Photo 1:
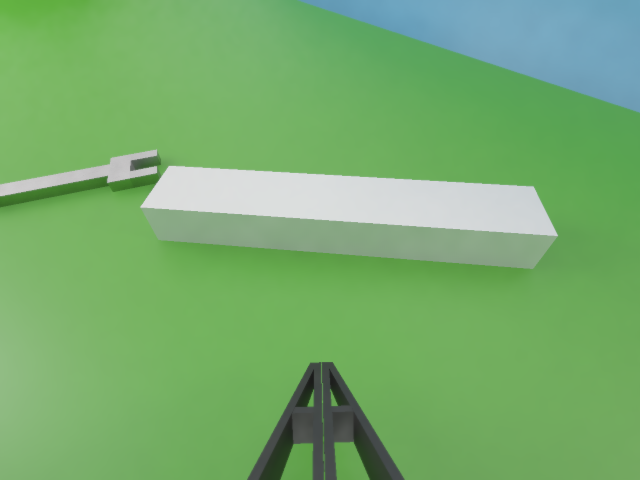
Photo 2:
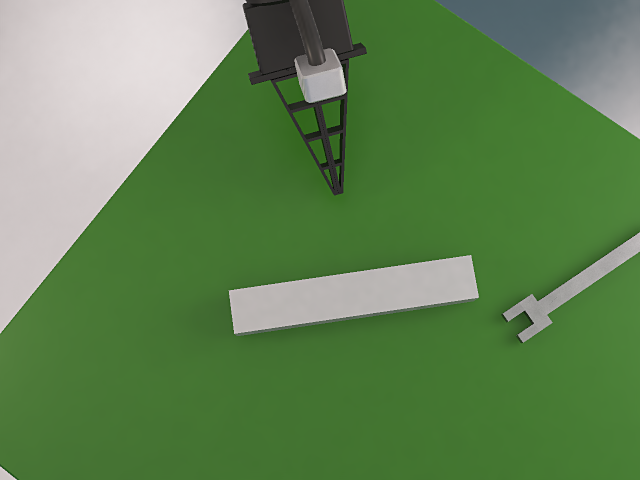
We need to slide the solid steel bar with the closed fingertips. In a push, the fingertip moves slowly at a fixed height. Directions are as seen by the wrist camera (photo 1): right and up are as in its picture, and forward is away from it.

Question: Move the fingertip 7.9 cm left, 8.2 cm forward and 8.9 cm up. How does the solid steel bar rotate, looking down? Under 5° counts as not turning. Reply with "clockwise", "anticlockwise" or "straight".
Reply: clockwise
